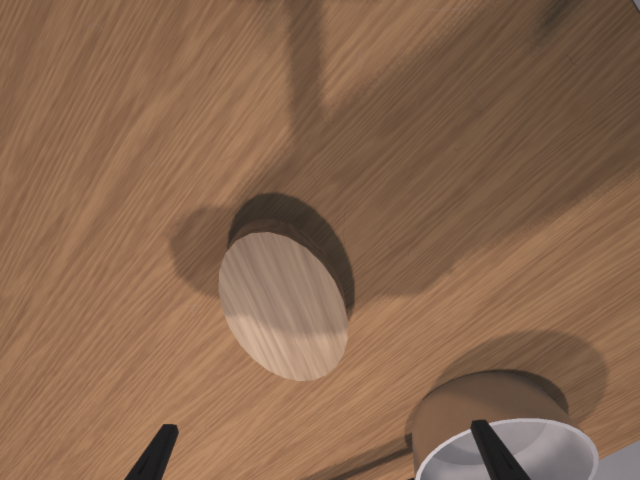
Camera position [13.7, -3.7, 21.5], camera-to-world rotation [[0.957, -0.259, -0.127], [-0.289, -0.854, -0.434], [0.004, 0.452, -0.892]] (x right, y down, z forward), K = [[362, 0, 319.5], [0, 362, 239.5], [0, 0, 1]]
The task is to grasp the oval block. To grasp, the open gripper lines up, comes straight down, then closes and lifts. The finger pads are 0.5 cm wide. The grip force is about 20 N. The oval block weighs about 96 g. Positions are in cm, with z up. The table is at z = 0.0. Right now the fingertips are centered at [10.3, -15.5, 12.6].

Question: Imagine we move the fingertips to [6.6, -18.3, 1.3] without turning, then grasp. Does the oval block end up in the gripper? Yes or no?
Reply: Yes
